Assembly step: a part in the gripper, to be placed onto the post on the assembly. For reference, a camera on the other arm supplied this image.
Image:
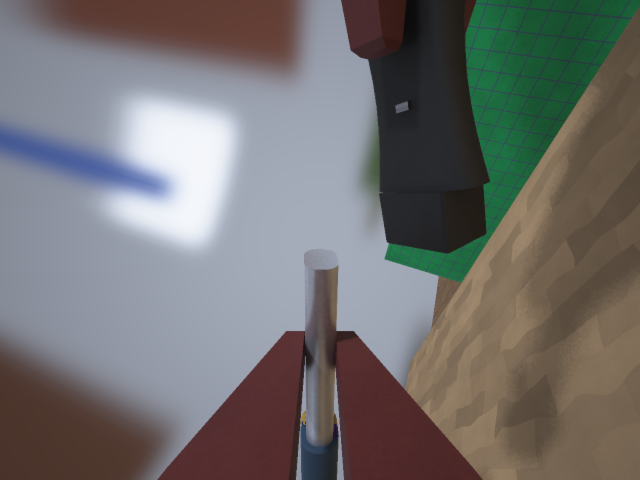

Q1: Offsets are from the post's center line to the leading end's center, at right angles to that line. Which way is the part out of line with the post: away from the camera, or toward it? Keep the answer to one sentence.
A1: It is out of line away from the camera.
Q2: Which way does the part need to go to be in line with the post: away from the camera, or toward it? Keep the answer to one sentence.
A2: It needs to go toward the camera.
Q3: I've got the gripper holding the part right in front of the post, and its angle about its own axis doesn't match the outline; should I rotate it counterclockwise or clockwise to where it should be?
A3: Rotate it 29° clockwise.
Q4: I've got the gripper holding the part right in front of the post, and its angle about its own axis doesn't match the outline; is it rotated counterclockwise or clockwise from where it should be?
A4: It's rotated 29° counterclockwise from where it should be.
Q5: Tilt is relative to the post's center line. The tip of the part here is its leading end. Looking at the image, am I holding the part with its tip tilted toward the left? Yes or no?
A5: No
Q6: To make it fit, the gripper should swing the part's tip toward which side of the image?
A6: Left
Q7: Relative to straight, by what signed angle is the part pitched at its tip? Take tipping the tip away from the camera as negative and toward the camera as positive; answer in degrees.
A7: +2°
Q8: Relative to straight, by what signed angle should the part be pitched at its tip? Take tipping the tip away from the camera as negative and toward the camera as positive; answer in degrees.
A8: -2°
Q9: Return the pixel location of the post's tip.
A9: (320, 258)
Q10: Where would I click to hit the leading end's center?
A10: (433, 238)
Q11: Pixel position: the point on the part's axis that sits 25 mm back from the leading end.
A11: (423, 150)
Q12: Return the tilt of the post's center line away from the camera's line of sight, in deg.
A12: 66
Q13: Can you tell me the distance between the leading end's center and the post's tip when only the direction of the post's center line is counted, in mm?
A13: 5.6
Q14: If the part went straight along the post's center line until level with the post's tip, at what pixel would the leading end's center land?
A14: (430, 256)
